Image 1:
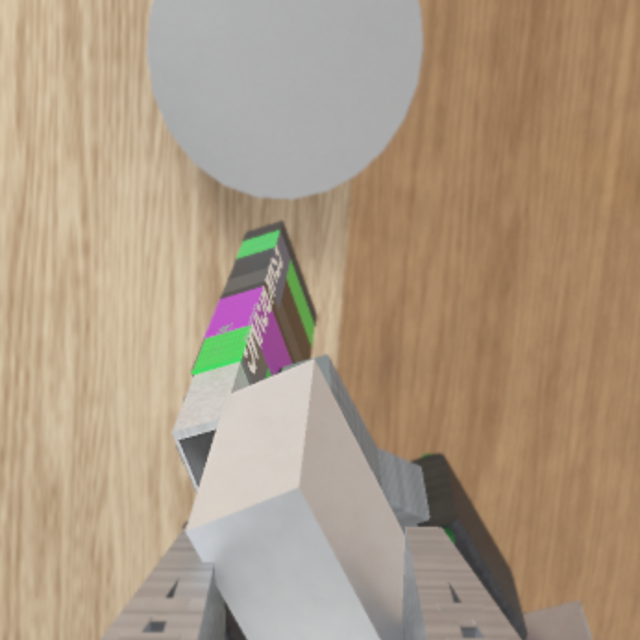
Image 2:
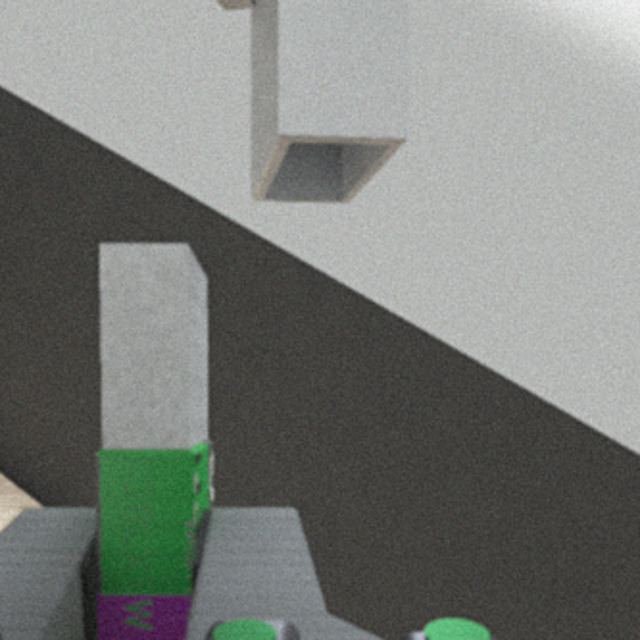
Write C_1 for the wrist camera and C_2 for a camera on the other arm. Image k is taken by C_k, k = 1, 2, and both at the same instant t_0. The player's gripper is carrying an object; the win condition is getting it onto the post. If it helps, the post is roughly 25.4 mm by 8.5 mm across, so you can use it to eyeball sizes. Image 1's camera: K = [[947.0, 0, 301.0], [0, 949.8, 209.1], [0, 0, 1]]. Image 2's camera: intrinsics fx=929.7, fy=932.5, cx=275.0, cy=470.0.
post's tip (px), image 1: [226, 495]
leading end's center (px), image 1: [318, 467]
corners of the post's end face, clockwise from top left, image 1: [171, 432], [223, 417], [279, 557], [229, 570]
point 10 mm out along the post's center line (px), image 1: [216, 534]
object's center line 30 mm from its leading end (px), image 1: [305, 614]
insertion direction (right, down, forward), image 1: [0.07, -0.27, 0.96]
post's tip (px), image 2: [159, 263]
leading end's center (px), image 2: [319, 175]
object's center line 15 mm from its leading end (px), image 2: [320, 42]
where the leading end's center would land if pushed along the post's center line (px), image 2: [319, 272]
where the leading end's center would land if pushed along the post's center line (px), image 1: [321, 427]

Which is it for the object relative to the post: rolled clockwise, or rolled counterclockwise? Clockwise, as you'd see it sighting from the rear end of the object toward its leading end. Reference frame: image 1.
counterclockwise

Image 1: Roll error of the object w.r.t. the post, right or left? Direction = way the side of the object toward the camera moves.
left

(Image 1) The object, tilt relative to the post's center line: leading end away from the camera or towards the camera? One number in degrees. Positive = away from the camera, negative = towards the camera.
0

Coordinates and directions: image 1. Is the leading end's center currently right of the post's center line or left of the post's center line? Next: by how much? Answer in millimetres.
right, 12.5 mm

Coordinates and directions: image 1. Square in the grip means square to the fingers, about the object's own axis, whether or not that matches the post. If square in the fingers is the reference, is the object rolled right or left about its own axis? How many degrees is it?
left, 26°

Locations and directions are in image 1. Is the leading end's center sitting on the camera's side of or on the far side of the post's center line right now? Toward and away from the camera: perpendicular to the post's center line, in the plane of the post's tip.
camera's side

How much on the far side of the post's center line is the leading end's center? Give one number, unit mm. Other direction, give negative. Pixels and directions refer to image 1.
-14.5

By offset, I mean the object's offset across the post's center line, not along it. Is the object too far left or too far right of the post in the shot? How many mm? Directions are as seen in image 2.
Right, 18.1 mm

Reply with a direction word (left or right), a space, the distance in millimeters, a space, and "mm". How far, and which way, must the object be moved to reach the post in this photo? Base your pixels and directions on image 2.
left 18.1 mm
